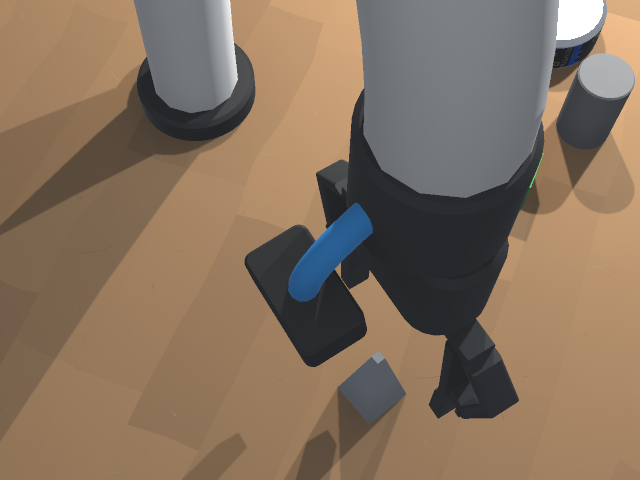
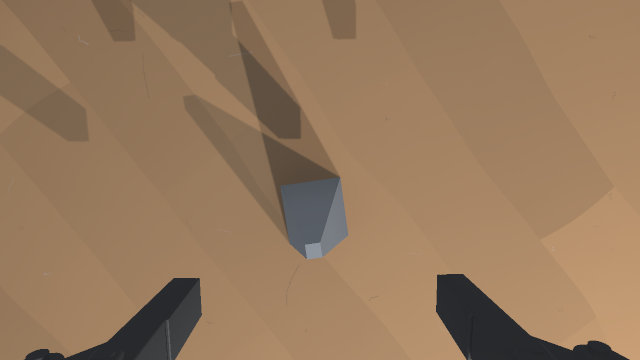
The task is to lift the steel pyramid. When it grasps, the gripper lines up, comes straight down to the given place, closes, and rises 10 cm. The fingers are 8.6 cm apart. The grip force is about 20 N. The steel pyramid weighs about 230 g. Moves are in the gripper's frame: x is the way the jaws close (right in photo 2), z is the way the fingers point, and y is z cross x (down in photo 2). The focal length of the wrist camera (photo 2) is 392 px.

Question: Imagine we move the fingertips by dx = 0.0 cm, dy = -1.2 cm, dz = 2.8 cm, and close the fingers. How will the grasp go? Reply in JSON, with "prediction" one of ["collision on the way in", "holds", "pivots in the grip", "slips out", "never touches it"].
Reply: {"prediction": "holds"}

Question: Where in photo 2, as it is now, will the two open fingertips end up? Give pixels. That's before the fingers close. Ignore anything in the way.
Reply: [218, 241] and [418, 238]

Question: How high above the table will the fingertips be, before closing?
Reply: 4.6 cm

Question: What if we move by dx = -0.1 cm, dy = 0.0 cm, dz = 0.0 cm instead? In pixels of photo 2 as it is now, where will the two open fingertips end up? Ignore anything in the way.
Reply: [198, 296] and [433, 293]
